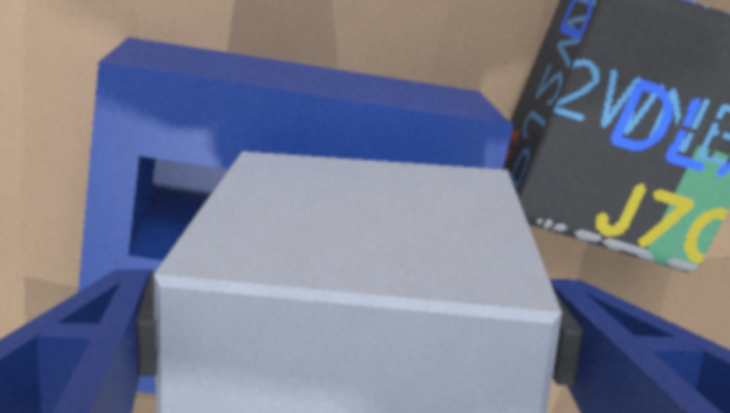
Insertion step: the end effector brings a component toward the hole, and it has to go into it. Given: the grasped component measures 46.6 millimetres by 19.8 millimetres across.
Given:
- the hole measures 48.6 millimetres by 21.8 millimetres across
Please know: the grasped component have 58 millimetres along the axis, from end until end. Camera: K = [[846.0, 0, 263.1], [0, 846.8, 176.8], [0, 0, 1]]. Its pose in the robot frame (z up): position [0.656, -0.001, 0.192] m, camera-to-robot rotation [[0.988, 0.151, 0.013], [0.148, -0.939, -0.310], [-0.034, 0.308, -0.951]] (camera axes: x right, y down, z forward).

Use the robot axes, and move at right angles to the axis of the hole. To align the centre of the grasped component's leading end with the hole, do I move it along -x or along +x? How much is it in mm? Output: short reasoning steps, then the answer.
Move right ≈ -22.4 mm, along [0.98, 0.20, 0.00]
Move farther from the camera ≈ 7.5 mm, along [0.20, -0.98, 0.00]
x: -22.4 × 0.98 + 7.5 × 0.2 = -20.5 mm
=> -x, 20.5 mm

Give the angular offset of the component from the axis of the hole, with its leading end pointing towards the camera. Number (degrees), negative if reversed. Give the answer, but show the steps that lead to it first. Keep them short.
If it were straight, the component would be seen about 21° from end-on
It's seen about 19° from end-on
Its back end leans 21 - 19 = 2° closer to the camera, so its leading end points farther from the camera
=> -2

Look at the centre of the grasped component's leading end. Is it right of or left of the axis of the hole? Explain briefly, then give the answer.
Leading end at (368, 211), hole at (251, 224)
Gap along the axis ≈ 15.3 mm
Pushed straight in, it lands at (361, 185)
Its miss has a component of 111.6 px right
Scale that way ≈ 4.99 px/mm
Offset = 111.6 / 4.99 = 22.4 mm
=> Right

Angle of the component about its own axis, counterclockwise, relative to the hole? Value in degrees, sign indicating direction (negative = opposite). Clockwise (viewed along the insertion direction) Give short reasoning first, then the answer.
Across its leading end, its midline runs from (247, 202) to (494, 221)
Matched to the hole, that would run from (248, 188) to (492, 236)
So it's rolled about 7° counterclockwise
=> 7

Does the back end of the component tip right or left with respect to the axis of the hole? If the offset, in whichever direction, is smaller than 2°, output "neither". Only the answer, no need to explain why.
Left

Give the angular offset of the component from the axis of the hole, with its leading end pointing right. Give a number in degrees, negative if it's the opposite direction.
7

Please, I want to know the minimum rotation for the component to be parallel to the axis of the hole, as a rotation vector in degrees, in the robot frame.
[0, 8, 0]

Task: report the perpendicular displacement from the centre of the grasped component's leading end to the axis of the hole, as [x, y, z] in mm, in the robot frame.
[-20.4, -11.9, 0.0]

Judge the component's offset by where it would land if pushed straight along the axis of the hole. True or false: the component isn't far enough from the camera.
True

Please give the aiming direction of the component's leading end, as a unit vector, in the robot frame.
[0.13, 0.00, -0.99]

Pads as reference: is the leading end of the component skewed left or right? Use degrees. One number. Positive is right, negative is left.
9

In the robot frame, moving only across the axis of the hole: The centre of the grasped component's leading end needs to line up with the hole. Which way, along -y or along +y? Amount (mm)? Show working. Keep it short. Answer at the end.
Move right ≈ -22.4 mm, along [0.98, 0.20, 0.00]
Move farther from the camera ≈ 7.5 mm, along [0.20, -0.98, 0.00]
y: -22.4 × 0.2 + 7.5 × -0.98 = -11.8 mm
=> -y, 11.8 mm

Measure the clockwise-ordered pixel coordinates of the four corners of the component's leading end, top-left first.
(248, 156), (500, 173), (489, 268), (246, 247)

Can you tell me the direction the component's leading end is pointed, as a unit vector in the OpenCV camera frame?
[0.16, -0.29, 0.94]

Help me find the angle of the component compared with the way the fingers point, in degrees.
9°

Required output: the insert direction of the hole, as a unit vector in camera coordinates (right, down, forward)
[0.03, -0.31, 0.95]

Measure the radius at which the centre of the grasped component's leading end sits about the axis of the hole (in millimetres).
23.6 mm
